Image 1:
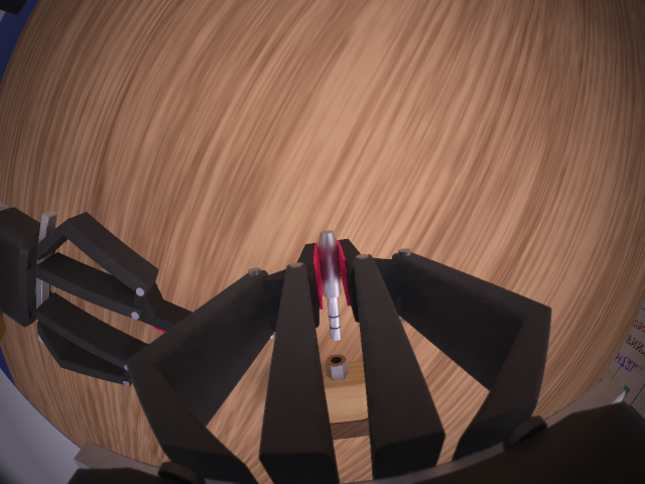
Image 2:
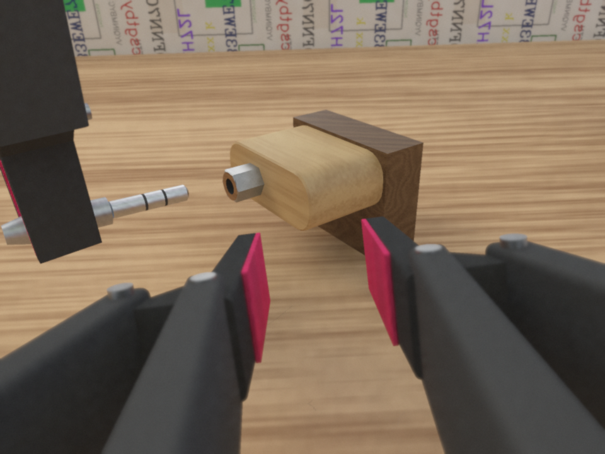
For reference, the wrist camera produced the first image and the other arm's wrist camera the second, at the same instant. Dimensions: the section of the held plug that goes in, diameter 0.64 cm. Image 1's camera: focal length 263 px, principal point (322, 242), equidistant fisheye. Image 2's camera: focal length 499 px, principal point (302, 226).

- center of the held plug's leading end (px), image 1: (336, 338)
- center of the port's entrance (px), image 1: (336, 360)
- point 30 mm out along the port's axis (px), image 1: (331, 319)
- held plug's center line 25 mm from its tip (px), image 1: (332, 301)
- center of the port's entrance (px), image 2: (229, 186)
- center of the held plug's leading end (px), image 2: (186, 192)
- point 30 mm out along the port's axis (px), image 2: (159, 206)
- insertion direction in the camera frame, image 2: [0.81, -0.30, 0.50]
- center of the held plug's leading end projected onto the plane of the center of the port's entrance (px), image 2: (227, 180)
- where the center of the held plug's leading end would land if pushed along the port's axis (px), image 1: (338, 362)

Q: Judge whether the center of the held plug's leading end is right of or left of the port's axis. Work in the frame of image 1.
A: right

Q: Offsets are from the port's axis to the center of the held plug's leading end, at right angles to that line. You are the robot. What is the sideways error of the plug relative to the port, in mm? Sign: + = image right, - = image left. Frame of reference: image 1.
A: +1 mm

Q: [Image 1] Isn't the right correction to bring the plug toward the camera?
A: No

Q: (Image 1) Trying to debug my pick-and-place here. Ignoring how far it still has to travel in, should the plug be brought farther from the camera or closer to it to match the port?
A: Farther

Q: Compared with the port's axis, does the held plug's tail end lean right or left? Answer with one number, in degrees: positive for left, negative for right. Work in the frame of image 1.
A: -1.1

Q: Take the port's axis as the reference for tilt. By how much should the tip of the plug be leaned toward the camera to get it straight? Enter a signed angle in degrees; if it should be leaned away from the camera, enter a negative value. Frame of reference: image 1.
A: 2.3°
